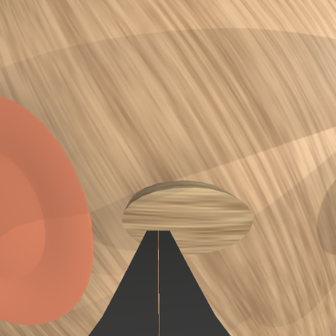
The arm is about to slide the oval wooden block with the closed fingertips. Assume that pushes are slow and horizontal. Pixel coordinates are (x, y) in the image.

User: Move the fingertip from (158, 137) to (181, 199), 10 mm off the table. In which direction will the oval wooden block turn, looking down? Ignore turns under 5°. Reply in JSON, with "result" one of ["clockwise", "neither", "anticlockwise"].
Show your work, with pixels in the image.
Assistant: In the image, it goes mostly down.
The center of mass is at (187, 215).
The push's line passes through the center of mass.
Pushing down, through the center of mass, slides it with almost no turn.
Answer: {"result": "neither"}
